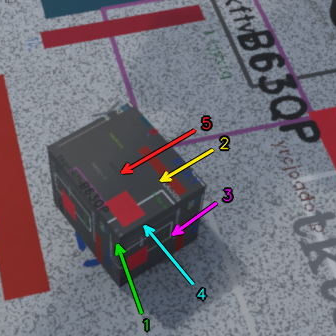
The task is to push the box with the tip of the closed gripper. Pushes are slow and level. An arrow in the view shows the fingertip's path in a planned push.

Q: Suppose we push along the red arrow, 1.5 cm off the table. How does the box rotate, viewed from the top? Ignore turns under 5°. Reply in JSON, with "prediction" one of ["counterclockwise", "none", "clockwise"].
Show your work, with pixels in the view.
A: The push goes from [194, 130] to [122, 172].
In the view, it goes mostly left.
The center of mass is at [124, 194]. Projected to the push's height, it's at [124, 207].
The push's line passes above the center of mass.
Pushing left, above the center of mass, turns it counterclockwise.
Answer: {"prediction": "counterclockwise"}
